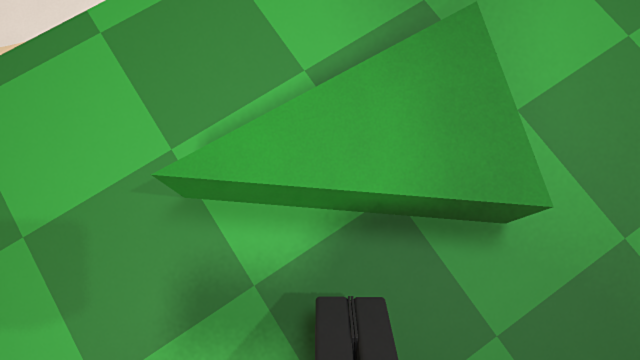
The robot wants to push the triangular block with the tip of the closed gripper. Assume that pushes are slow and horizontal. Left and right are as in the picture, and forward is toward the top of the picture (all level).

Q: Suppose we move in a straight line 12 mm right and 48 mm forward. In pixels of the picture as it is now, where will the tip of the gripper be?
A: (384, 162)

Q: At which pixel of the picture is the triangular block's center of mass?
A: (387, 140)

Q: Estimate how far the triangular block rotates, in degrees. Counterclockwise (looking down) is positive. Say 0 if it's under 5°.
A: 0

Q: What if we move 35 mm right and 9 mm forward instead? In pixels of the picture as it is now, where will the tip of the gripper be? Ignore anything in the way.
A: (463, 283)
